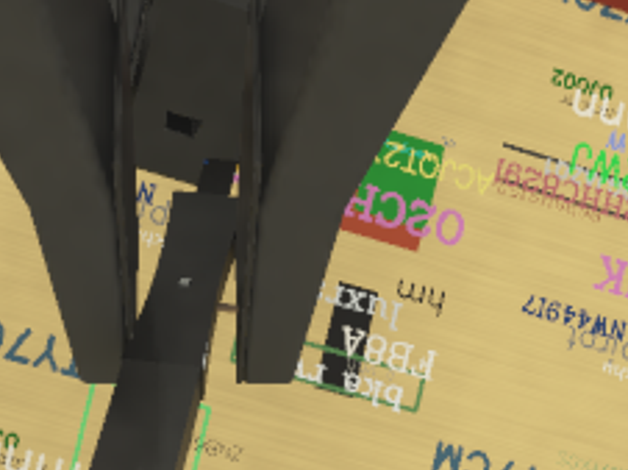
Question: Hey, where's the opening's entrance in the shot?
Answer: (182, 125)

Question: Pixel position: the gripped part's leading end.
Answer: (222, 165)

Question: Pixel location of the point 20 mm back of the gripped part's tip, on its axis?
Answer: (193, 269)

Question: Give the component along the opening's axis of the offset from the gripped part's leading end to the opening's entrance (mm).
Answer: 9.3 mm

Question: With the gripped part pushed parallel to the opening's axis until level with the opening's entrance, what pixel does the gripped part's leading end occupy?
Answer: (220, 129)

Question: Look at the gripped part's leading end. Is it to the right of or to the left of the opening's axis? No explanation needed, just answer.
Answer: right

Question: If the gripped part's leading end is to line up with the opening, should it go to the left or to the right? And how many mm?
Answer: left, 4.7 mm

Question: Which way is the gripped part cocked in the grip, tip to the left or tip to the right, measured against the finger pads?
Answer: right

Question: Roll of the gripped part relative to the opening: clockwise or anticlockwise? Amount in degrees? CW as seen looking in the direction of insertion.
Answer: anticlockwise, 17.2°

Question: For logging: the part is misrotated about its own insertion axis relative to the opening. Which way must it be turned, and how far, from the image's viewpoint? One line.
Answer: clockwise 17.2 degrees

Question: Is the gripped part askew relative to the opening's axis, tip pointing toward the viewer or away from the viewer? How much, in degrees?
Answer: toward, 5.1°

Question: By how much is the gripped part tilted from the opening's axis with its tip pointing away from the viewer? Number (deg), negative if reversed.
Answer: -5.1
